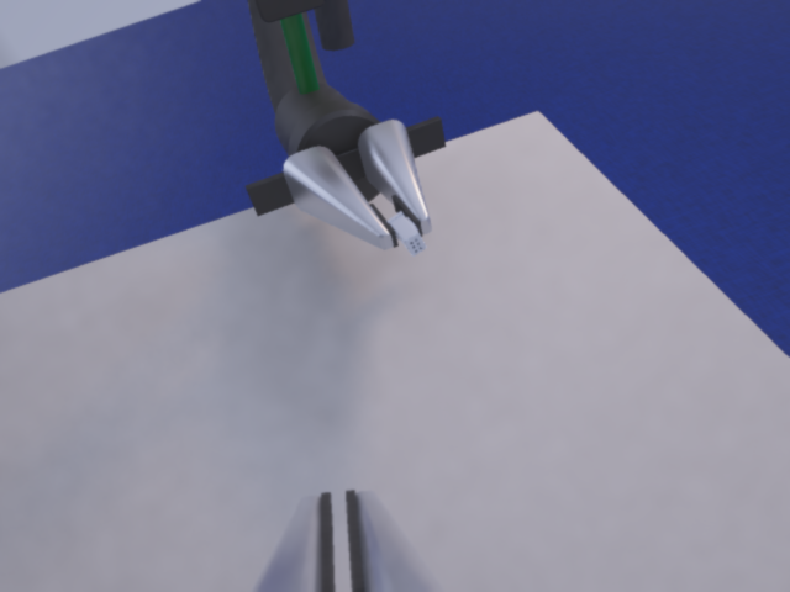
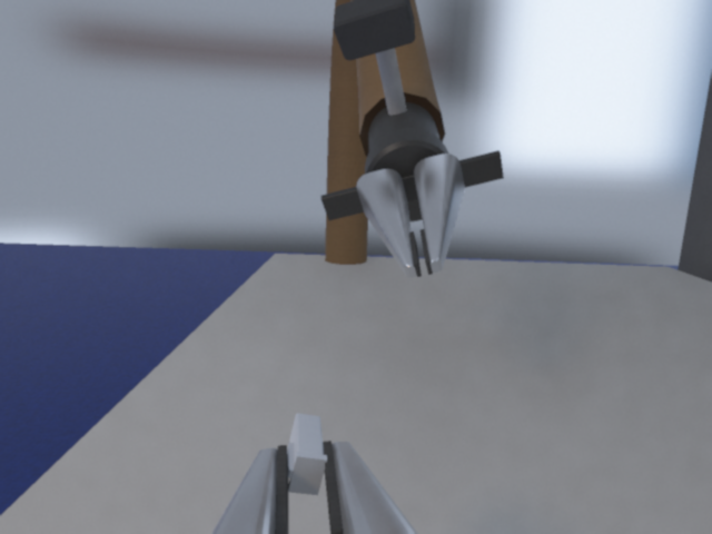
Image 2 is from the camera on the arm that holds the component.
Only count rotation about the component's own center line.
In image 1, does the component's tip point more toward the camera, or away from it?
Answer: toward
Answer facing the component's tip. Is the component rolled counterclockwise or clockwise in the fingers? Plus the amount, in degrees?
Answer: counterclockwise, 15°
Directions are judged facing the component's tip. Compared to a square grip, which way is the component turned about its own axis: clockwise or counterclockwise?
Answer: counterclockwise
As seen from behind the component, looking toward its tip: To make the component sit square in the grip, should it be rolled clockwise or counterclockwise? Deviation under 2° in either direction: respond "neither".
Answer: counterclockwise
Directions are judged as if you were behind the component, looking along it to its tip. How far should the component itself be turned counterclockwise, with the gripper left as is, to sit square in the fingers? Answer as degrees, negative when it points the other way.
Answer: 15
